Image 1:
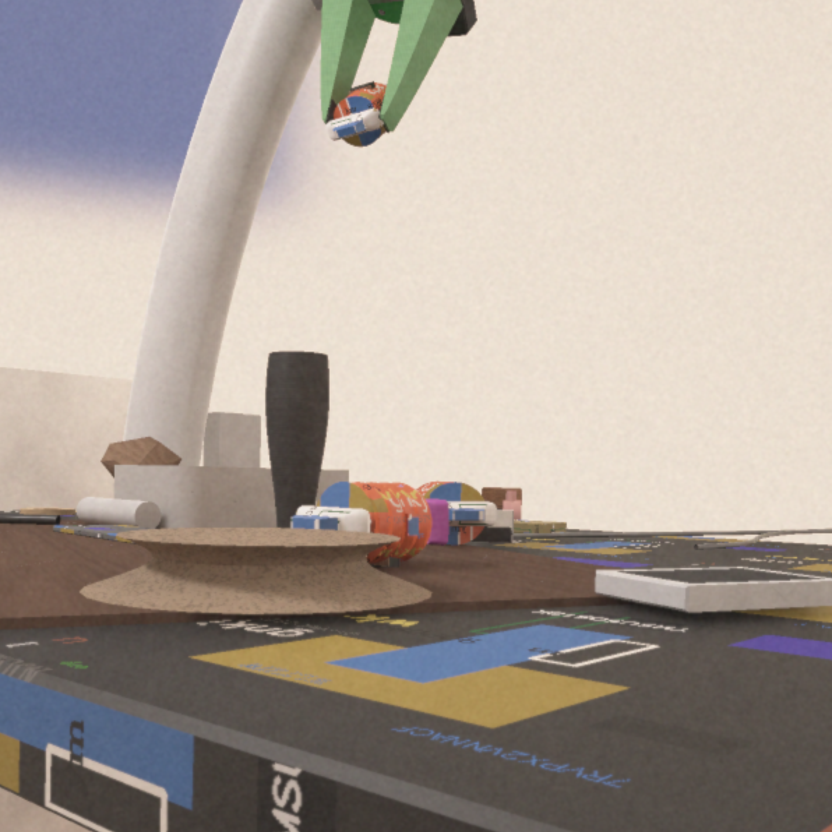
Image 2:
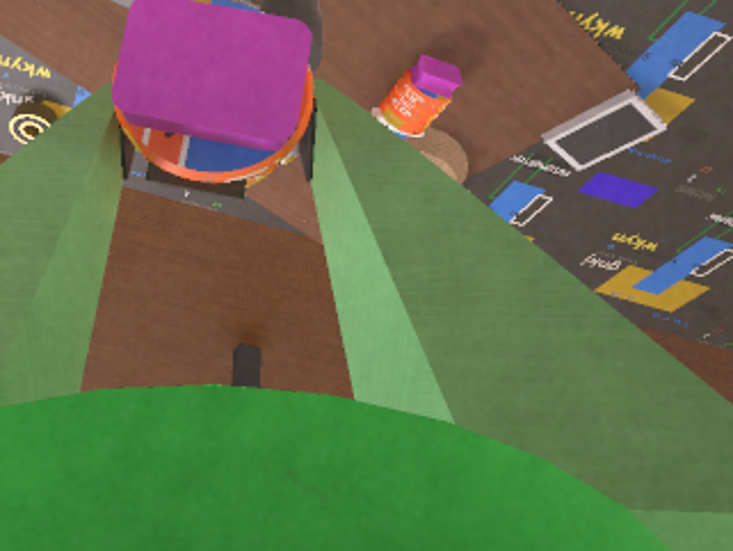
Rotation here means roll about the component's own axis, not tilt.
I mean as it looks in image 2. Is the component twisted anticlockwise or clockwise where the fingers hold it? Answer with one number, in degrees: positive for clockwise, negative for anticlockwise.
11
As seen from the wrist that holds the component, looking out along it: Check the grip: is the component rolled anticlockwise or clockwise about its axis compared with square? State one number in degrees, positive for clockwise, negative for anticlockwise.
11
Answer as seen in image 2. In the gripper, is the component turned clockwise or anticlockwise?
clockwise
